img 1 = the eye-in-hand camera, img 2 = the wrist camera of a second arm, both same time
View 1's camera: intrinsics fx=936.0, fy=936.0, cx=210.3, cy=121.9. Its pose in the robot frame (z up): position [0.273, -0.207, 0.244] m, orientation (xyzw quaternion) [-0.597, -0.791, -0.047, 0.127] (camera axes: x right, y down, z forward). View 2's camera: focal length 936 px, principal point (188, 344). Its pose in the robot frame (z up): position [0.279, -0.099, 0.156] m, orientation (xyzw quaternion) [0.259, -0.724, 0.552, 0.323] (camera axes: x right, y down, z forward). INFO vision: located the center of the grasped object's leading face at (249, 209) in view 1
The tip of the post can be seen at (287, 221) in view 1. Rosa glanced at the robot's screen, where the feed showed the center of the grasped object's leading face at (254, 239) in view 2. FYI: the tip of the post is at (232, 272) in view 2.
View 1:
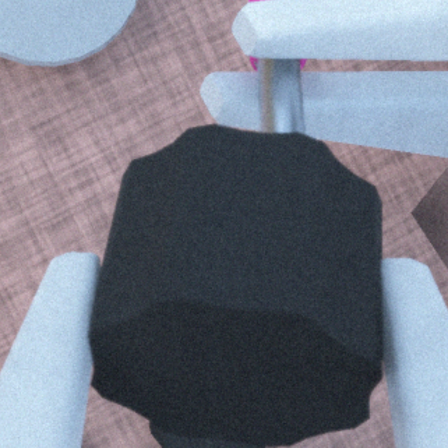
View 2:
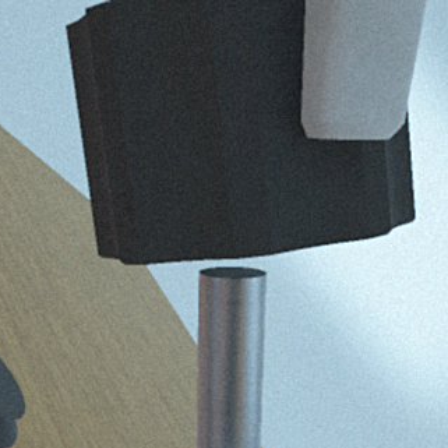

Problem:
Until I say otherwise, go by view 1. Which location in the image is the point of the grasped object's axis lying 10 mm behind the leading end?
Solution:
(240, 293)
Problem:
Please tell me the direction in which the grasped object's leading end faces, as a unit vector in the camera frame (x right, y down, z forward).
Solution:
[0.12, -0.73, 0.67]
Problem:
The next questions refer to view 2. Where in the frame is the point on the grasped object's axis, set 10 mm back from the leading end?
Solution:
(242, 120)
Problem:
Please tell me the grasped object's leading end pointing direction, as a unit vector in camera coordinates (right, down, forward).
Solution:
[0.12, 0.97, 0.20]
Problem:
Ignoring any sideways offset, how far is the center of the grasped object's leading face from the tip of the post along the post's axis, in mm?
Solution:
1.9 mm
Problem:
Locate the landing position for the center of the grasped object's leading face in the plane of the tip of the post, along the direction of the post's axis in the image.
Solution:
(254, 261)
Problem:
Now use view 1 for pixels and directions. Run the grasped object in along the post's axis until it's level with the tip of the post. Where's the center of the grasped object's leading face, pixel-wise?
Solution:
(249, 196)
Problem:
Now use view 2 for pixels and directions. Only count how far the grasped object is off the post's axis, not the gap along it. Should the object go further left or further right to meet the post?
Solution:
left
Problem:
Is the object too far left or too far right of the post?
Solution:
right
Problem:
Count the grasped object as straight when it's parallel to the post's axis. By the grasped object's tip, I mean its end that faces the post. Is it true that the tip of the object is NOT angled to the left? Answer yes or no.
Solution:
yes
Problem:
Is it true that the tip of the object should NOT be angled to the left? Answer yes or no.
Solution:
no
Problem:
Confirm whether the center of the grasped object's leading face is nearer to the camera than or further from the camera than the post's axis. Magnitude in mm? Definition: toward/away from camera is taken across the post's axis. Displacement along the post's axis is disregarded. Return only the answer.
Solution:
5.3 mm further
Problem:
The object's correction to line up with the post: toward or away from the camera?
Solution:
Toward
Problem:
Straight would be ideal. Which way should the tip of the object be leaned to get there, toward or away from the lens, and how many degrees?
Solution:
Away from the lens, 3°
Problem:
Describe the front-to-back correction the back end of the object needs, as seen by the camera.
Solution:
Leaning toward the camera
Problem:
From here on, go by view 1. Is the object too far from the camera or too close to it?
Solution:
Too close to the camera, by 4.0 mm.
